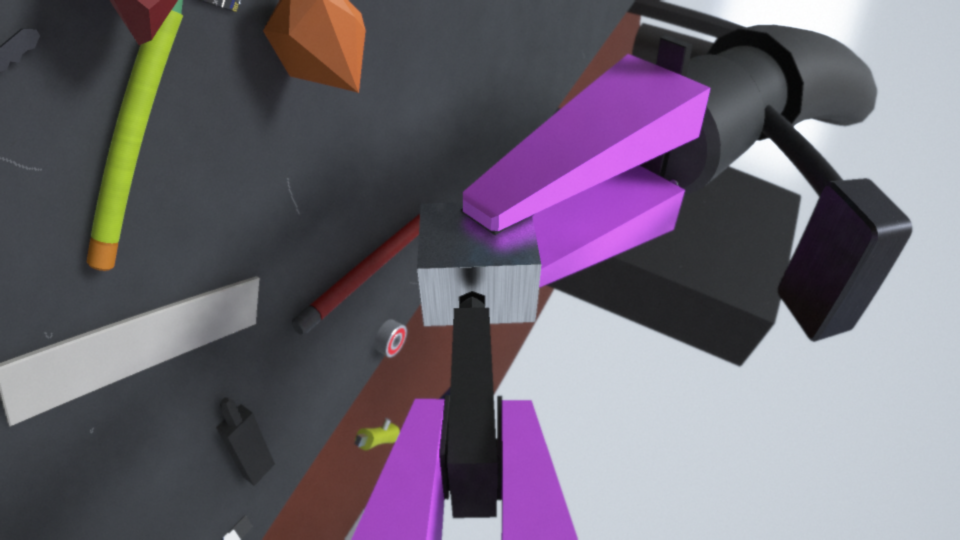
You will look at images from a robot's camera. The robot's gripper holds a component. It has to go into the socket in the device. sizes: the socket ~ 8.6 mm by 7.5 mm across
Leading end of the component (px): [472, 302]
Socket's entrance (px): [472, 301]
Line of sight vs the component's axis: 33 degrees
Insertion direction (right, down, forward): [-0.05, -0.70, 0.72]
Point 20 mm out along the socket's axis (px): [474, 355]
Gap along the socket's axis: 3.2 mm
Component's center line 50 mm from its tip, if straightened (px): [480, 462]
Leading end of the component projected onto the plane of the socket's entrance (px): [471, 294]
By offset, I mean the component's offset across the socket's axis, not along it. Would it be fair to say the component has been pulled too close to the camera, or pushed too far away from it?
pulled
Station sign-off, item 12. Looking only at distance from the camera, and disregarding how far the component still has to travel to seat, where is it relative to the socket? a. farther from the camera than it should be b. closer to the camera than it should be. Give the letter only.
b
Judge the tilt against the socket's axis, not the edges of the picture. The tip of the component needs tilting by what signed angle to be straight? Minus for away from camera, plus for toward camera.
+14°
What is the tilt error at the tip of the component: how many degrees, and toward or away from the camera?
14° away from the camera
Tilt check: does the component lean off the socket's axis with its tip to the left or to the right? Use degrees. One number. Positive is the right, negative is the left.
1
